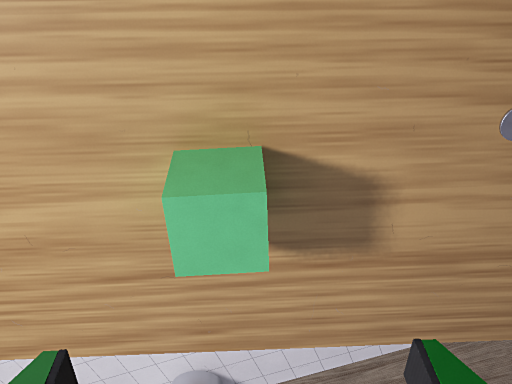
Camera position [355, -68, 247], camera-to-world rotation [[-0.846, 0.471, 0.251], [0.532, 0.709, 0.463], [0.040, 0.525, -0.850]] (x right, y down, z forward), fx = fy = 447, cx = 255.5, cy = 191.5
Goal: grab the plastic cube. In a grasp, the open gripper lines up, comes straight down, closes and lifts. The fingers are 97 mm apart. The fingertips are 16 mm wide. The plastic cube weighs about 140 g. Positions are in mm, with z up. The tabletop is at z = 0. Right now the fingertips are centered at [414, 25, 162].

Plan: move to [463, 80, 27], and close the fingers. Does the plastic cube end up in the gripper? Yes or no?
No

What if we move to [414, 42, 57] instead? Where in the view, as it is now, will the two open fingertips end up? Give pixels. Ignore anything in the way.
[162, 206] and [353, 203]
